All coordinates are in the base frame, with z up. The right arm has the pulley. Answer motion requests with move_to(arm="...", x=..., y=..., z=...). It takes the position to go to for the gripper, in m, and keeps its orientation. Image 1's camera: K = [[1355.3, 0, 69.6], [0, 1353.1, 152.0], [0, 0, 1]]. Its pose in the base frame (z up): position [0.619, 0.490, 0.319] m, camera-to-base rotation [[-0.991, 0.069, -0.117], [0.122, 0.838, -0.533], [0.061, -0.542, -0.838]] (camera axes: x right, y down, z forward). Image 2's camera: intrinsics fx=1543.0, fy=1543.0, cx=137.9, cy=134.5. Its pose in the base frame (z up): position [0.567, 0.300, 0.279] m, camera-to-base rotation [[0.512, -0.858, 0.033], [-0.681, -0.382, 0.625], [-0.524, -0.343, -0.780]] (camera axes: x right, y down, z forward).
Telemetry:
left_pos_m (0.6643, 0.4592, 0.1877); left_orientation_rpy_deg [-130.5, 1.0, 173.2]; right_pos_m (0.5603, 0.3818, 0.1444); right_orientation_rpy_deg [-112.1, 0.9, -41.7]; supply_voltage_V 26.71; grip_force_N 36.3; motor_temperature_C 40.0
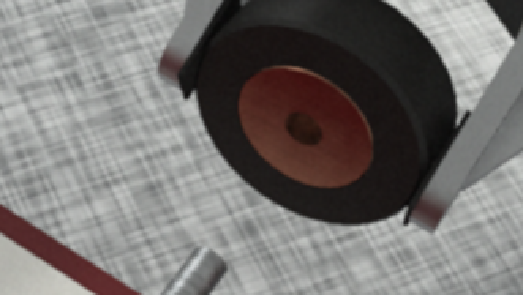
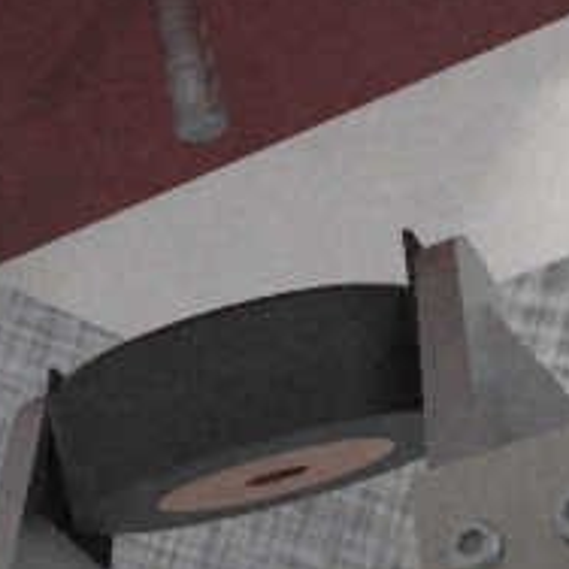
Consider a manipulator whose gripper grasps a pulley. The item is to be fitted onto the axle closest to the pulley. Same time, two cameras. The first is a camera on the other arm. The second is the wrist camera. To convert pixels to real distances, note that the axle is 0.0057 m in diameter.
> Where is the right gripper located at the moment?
(0.5603, 0.3818, 0.1444)
